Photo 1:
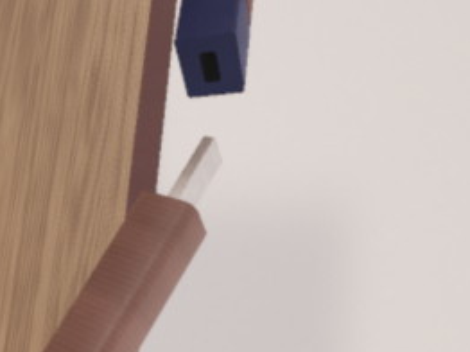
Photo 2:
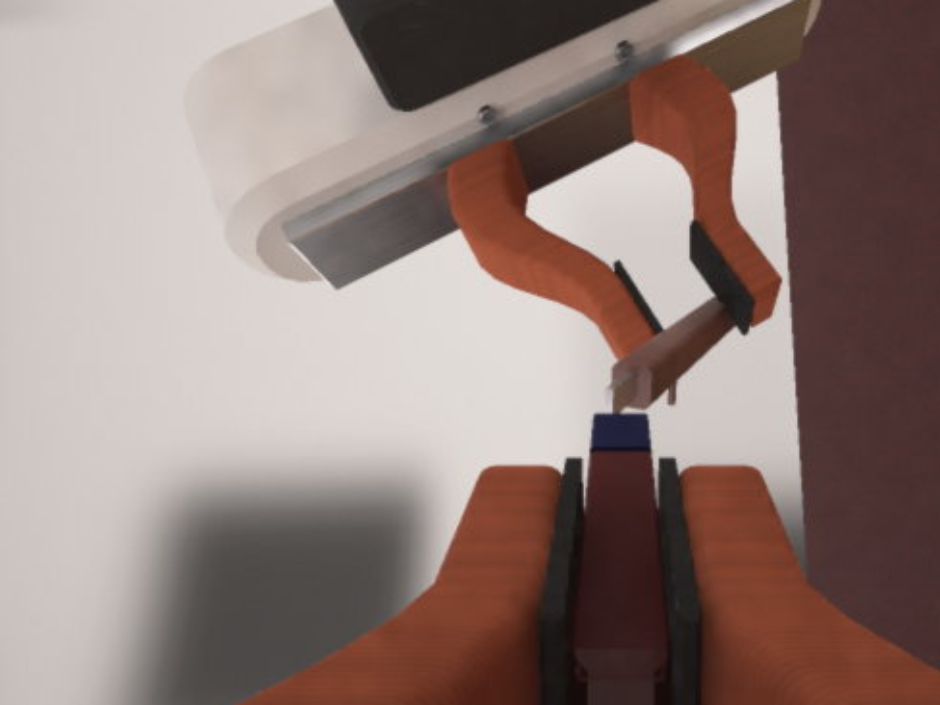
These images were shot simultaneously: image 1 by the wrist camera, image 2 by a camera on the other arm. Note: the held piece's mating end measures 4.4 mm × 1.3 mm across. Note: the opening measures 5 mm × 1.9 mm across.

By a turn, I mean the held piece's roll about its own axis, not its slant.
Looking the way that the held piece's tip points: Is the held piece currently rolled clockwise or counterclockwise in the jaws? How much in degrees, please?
Counterclockwise, 34.0 degrees

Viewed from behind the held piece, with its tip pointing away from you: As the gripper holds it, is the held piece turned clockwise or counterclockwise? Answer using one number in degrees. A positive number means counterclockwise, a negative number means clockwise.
34.0

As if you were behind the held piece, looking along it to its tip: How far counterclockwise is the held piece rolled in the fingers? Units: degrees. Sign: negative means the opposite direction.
34.0

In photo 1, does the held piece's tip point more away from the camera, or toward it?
Away

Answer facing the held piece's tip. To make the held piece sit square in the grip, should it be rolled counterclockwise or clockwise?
Counterclockwise
